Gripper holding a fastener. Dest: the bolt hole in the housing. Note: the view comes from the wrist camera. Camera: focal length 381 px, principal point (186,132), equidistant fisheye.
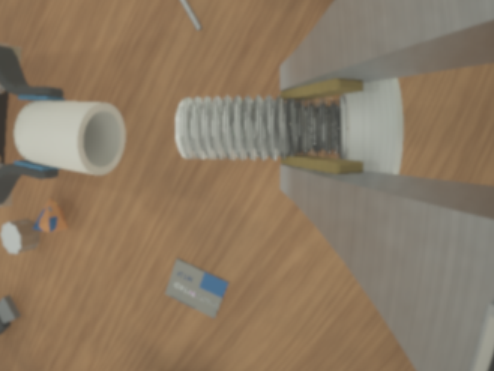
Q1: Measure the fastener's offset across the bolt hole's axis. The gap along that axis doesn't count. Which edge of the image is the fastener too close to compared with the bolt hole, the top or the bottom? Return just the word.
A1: top
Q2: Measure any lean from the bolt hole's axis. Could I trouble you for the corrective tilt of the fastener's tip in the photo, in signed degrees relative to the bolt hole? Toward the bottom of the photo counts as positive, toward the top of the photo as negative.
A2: -5°
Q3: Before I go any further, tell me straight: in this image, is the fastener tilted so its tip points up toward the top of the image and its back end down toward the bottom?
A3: No
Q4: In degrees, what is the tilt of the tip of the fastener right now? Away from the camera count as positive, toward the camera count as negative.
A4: -8°
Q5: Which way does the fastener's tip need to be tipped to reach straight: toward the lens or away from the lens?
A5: Away from the lens, by 8°.
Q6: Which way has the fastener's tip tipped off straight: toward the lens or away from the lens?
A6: Toward the lens, by 8°.
